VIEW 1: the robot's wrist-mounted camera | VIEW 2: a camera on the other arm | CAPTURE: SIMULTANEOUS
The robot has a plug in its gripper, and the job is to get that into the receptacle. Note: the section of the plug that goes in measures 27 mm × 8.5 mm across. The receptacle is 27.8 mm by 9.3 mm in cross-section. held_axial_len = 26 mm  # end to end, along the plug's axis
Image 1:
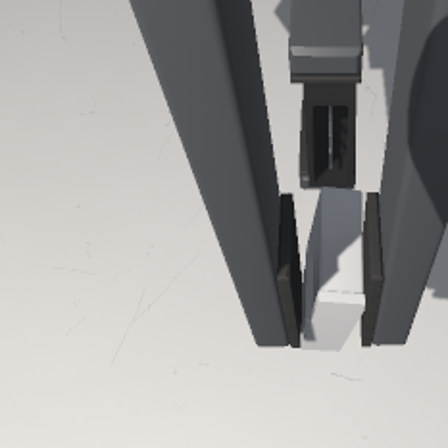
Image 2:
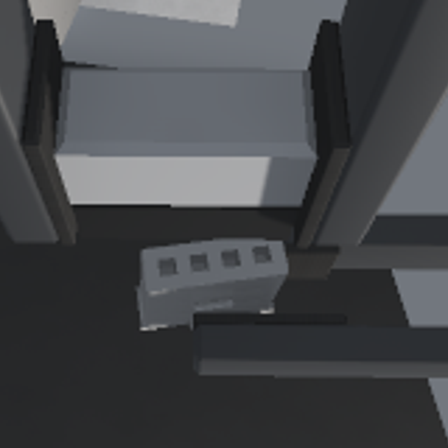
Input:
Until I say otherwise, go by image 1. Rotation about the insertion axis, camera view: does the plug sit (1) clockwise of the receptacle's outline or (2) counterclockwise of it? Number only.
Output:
1

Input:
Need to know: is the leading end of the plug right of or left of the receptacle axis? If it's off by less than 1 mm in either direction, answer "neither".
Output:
neither

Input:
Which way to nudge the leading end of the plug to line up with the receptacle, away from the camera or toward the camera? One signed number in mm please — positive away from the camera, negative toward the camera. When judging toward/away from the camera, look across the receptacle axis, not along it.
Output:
+6

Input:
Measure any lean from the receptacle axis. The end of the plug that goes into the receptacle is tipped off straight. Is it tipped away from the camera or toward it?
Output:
toward

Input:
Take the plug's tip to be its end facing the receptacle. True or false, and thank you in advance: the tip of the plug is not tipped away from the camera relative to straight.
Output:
True

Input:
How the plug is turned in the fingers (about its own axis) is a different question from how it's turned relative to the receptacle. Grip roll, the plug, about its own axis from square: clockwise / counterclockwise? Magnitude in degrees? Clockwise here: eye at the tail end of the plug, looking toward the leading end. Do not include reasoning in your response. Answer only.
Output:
10 deg clockwise

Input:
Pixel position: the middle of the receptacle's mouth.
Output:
(330, 148)

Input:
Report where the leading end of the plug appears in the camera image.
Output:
(331, 222)

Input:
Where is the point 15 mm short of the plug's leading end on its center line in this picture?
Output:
(330, 283)

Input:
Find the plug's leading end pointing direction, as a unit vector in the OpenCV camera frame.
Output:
[0.01, -0.92, 0.40]

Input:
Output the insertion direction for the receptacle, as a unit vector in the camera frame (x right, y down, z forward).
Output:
[0.00, -0.89, 0.45]

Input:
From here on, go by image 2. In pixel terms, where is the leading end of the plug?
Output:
(215, 260)

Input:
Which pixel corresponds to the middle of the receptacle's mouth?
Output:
(185, 201)

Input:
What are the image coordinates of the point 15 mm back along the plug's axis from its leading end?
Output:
(208, 285)

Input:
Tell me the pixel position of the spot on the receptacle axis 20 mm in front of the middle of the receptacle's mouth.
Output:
(184, 247)

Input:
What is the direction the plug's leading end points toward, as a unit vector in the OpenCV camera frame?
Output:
[0.04, -0.45, -0.89]

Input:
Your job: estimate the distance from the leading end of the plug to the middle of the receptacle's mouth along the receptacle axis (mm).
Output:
27

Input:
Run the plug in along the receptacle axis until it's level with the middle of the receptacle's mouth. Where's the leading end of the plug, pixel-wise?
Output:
(222, 199)

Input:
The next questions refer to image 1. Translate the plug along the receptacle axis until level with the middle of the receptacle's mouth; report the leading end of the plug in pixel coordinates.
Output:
(331, 131)
